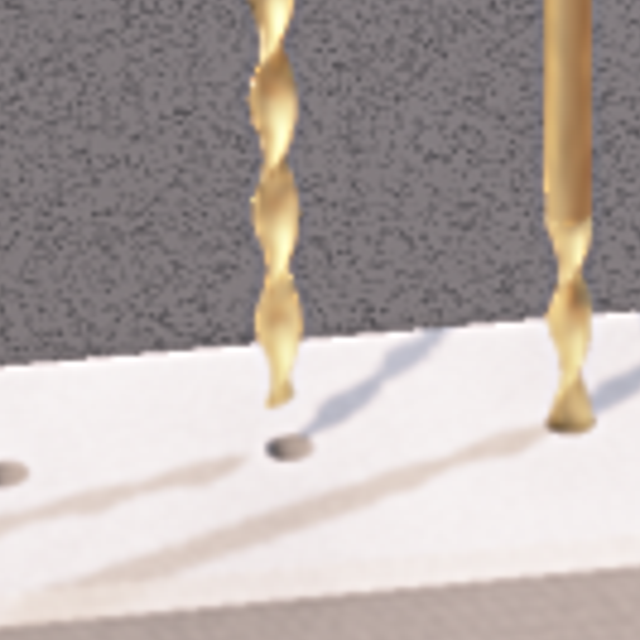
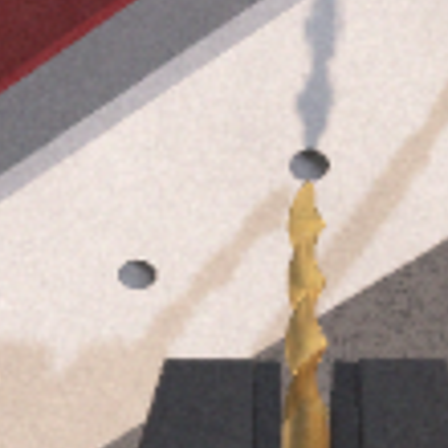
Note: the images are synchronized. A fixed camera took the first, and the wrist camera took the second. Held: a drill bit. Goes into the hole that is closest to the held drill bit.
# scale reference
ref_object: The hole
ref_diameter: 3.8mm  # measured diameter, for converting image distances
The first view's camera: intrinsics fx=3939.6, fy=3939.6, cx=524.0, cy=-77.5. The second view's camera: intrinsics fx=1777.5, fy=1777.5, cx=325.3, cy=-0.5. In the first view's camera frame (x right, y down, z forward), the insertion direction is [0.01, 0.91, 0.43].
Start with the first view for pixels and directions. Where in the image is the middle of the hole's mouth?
[289, 447]

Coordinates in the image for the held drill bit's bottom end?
[280, 400]

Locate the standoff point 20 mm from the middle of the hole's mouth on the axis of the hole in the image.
[279, 207]

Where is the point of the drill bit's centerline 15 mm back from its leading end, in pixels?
[275, 207]

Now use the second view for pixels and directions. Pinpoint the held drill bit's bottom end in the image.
[307, 197]

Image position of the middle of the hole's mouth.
[309, 165]

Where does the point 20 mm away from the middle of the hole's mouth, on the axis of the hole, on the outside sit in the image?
[321, 314]

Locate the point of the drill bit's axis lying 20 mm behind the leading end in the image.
[306, 332]

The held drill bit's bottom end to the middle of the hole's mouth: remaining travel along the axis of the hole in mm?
4.2 mm

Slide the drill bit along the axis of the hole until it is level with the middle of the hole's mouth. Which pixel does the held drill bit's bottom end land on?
[304, 168]

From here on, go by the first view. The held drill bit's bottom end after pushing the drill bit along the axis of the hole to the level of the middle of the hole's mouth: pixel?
[282, 449]

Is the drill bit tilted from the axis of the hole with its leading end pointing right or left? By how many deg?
1° left

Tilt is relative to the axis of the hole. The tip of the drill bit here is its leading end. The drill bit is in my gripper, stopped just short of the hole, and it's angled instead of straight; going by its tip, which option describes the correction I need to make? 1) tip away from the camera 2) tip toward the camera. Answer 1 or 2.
1

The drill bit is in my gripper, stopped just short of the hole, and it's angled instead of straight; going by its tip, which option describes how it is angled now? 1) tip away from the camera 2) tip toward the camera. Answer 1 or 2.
2

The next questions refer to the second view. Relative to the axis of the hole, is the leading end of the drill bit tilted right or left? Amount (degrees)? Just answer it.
3° right
